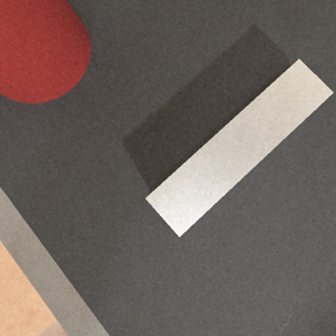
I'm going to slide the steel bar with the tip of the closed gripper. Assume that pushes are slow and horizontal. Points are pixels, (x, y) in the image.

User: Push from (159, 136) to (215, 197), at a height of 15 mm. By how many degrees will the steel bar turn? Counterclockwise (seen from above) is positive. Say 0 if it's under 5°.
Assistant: 31
